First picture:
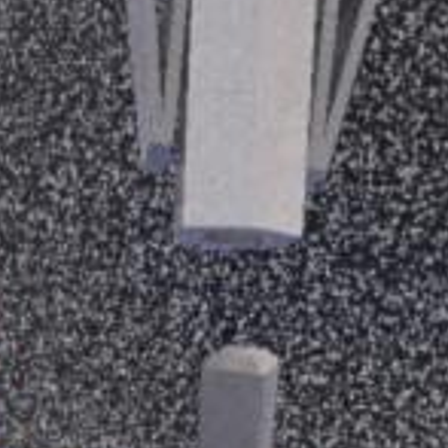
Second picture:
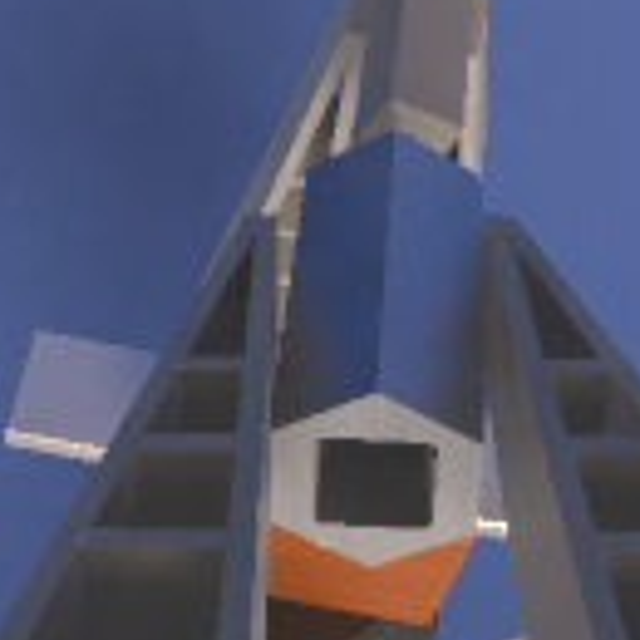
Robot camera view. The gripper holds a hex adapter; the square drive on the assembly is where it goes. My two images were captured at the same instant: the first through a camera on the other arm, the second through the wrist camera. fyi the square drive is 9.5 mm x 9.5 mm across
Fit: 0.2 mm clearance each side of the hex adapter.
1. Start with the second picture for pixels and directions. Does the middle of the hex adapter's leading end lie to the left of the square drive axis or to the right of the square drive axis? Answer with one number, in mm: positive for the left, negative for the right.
1

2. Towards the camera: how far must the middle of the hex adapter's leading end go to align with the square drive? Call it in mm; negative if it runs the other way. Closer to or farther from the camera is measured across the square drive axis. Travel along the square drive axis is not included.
-7

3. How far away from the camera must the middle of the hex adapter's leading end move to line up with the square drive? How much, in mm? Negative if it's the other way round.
7

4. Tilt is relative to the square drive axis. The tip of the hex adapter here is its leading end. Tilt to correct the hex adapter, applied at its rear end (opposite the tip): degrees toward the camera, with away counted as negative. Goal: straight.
-15°

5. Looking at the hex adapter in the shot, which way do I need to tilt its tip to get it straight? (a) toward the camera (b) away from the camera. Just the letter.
a

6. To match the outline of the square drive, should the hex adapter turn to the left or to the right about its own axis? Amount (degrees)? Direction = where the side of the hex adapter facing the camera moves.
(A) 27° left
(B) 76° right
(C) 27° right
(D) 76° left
C

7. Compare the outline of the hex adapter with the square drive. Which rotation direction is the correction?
Clockwise
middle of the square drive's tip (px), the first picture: (241, 351)
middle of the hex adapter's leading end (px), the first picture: (235, 239)
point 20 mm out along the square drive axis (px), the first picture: (251, 206)
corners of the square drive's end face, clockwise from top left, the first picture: (208, 353), (223, 342), (274, 348), (260, 359)
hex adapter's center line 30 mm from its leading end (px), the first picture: (246, 20)
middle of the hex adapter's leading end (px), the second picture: (392, 210)
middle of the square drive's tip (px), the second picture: (406, 151)
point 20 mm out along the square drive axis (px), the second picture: (391, 296)
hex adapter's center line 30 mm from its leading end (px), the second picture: (378, 413)
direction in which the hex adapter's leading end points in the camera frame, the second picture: [0.08, -0.61, 0.79]
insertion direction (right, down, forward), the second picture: [0.11, -0.79, 0.61]
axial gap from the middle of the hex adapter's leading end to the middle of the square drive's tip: 15 mm
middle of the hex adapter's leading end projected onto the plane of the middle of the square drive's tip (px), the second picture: (403, 104)
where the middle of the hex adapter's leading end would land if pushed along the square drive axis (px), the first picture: (229, 339)

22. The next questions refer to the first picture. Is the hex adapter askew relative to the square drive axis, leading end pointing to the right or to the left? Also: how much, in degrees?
right, 1°
